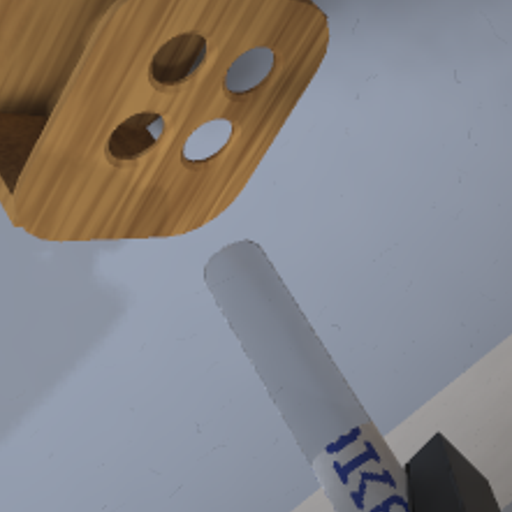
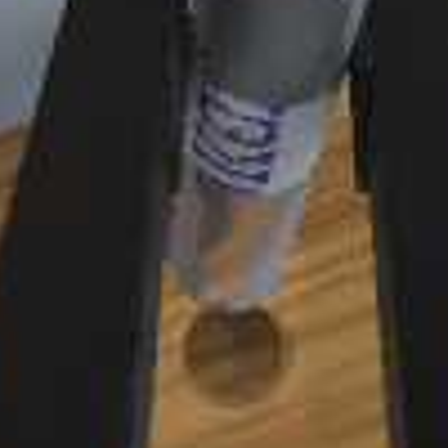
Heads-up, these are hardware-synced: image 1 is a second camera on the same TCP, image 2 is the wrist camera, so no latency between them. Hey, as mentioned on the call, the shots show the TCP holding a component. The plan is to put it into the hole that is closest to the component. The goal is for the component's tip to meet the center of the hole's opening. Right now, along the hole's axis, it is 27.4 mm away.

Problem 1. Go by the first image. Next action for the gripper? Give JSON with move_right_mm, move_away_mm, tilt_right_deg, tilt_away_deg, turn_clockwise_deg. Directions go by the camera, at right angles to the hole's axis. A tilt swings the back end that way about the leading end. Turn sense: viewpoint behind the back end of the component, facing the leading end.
{"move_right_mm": -0.3, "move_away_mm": -0.7, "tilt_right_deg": 4, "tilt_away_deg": -1, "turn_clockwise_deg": 0}
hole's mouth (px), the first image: [140, 139]
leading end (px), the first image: [230, 260]
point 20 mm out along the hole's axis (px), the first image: [202, 224]
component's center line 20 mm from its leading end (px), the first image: [299, 374]
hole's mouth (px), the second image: [233, 346]
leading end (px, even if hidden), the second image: [226, 260]
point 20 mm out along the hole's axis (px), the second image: [228, 292]
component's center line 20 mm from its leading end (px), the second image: [242, 181]
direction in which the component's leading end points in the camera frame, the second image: [-0.08, 0.40, 0.91]
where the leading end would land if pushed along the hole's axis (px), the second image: [232, 339]
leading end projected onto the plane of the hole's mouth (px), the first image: [142, 140]

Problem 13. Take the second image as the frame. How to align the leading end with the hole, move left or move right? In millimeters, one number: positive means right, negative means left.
0
